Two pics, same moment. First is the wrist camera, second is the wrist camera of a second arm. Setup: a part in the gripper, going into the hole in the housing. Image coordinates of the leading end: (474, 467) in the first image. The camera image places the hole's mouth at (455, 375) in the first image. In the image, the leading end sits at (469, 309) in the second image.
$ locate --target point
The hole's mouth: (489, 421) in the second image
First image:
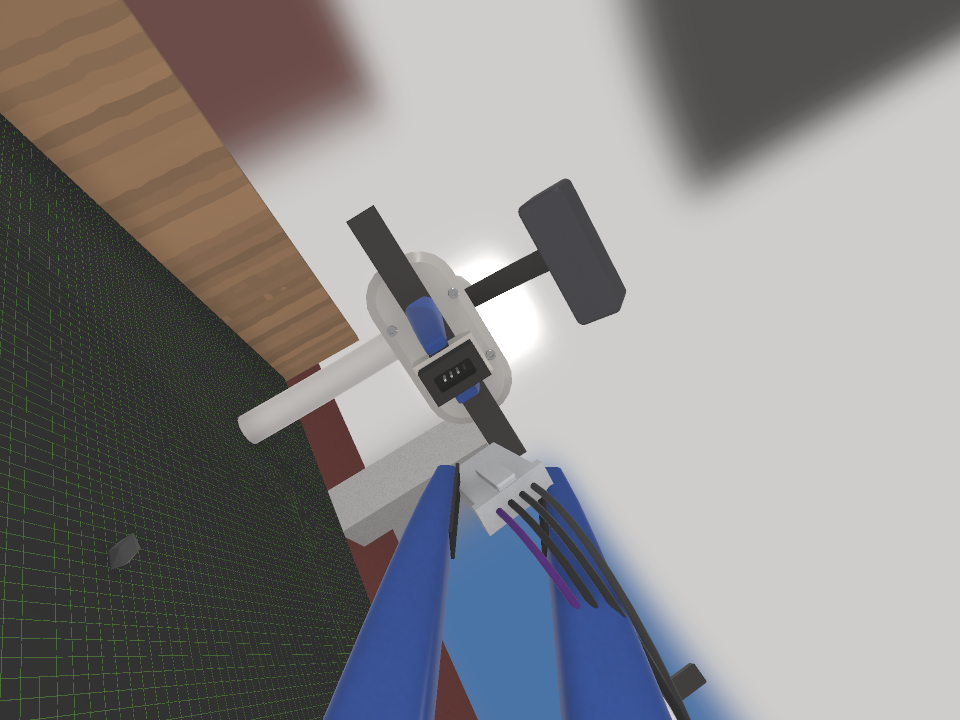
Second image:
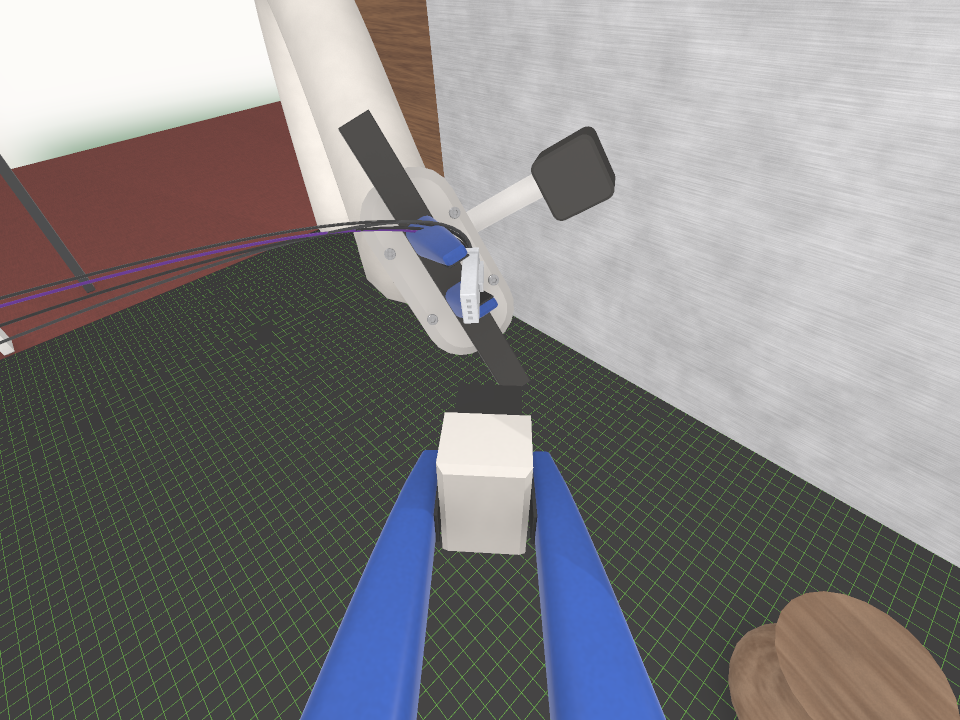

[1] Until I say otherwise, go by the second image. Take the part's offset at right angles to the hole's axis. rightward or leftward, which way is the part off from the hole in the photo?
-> leftward

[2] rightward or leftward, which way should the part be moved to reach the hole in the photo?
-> rightward

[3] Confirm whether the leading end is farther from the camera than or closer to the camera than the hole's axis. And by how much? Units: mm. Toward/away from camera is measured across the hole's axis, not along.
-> 4.9 mm farther

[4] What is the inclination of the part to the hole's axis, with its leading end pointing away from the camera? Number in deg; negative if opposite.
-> 16

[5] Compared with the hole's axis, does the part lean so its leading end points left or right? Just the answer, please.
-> right

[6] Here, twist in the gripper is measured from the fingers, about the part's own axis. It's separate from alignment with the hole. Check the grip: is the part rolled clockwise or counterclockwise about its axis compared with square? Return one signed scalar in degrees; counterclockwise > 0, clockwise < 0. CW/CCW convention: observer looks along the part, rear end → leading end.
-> 30

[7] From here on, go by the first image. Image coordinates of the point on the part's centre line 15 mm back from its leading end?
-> (502, 487)

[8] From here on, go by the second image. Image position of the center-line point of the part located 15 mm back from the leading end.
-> (471, 277)

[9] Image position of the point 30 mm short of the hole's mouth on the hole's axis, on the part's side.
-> (494, 342)

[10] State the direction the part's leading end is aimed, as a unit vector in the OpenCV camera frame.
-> [-0.03, 0.78, -0.63]

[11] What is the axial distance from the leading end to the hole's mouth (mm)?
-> 54.4

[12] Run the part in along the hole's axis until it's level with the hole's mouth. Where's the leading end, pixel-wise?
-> (451, 433)

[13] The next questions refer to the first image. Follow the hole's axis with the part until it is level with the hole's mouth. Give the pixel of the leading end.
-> (457, 403)
